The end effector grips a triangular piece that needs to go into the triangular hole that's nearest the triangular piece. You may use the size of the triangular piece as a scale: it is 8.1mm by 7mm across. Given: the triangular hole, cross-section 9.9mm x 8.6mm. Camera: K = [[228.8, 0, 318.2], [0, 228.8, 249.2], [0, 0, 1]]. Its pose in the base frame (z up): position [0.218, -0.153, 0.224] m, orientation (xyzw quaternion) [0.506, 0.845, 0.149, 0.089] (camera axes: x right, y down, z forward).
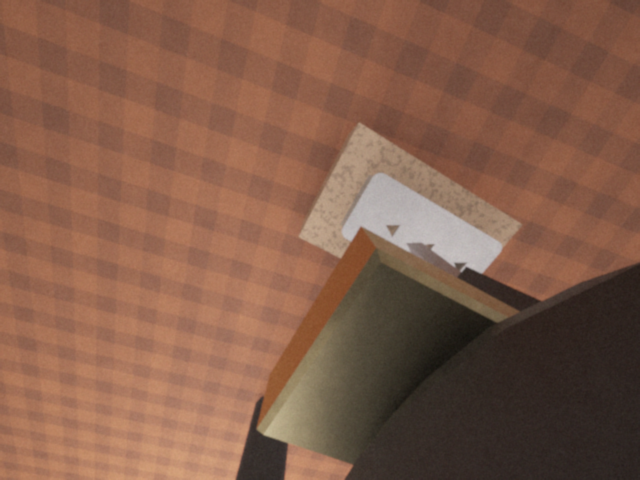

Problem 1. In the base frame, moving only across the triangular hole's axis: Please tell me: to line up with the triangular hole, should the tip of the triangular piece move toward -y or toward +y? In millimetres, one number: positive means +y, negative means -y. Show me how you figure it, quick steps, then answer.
Move to the right ≈ 0.2 mm, along [-0.47, 0.88, 0.00]
Move toward the bottom of the picture ≈ -0.1 mm, along [0.88, 0.47, 0.00]
y: 0.2 × 0.88 + -0.1 × 0.47 = 0.1 mm
So: 0.1
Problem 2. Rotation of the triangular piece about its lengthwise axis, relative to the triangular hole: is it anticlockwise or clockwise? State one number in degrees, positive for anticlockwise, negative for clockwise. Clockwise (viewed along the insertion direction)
0
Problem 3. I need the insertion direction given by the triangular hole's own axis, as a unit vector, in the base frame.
[0.00, 0.00, -1.00]
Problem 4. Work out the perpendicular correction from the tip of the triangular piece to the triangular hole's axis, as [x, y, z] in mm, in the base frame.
[-0.2, 0.1, 0.0]
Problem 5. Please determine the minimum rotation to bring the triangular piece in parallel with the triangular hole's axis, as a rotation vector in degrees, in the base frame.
[0, 0, 0]
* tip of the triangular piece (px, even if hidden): [413, 246]
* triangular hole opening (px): [392, 229]
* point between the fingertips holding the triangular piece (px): [469, 292]
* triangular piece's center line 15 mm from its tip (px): [425, 257]
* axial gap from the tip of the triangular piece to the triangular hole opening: 35.2 mm
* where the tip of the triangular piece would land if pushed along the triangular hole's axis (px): [392, 229]
